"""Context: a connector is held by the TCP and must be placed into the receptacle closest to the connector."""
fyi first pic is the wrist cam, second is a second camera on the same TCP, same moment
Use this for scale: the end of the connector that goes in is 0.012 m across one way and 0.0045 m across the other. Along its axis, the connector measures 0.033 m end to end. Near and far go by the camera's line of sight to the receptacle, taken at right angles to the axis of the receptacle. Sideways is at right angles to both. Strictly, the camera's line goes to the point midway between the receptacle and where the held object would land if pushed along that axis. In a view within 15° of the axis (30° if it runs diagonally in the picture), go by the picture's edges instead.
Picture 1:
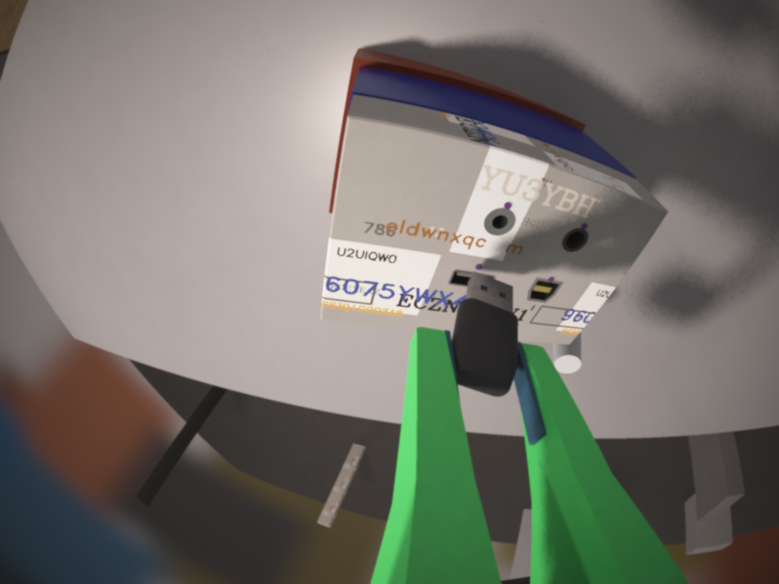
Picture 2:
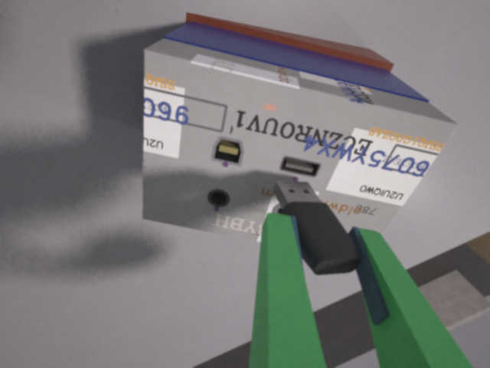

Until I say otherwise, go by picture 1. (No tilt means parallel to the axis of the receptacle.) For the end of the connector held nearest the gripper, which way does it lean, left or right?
left

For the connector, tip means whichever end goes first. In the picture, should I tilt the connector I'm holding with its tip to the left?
Yes

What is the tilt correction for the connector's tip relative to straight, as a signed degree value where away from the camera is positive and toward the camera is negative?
-10°

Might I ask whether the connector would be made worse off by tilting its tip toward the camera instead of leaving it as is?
No

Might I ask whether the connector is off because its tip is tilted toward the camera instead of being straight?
No

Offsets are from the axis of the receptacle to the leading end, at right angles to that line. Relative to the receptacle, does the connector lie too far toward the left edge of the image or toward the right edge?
It lies too far toward the right edge.

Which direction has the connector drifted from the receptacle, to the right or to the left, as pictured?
It has drifted to the right.

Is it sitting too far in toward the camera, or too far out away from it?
Too far in toward the camera
